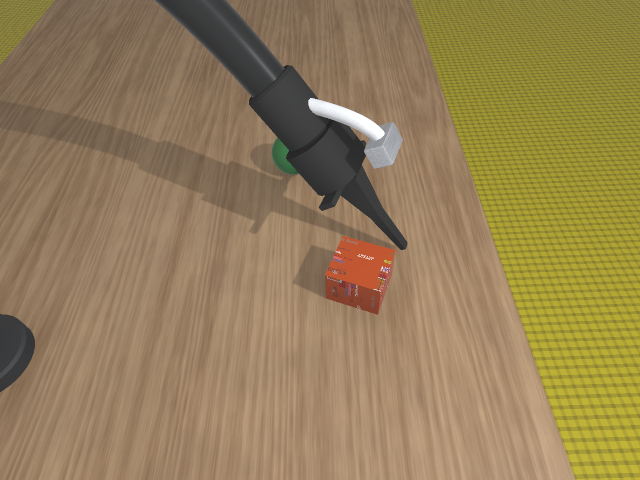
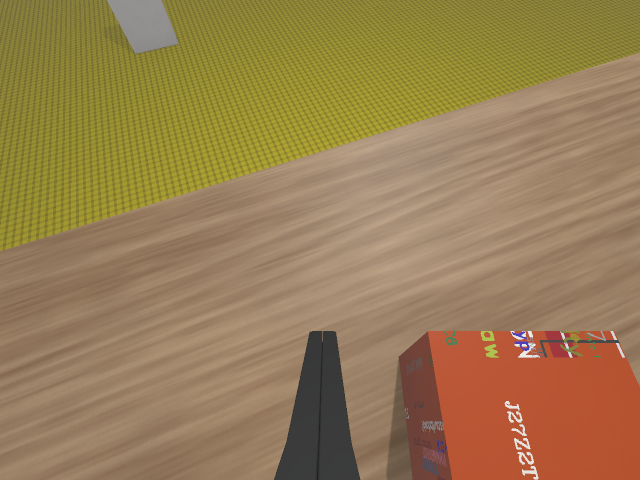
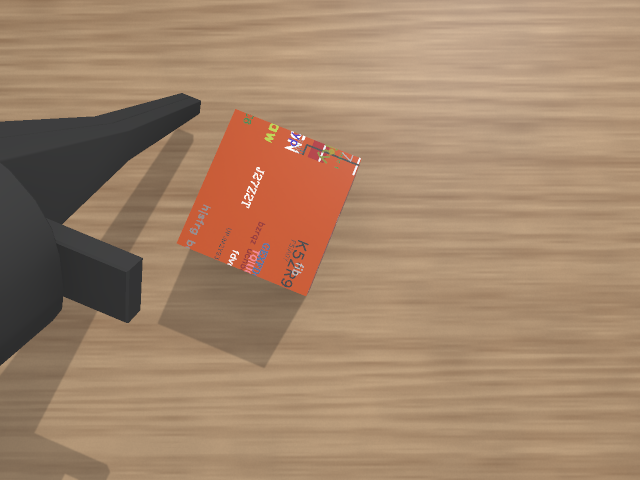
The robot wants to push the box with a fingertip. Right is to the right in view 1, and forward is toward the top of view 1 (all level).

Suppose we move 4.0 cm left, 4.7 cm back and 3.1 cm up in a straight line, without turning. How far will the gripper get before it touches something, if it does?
About 3.3 cm
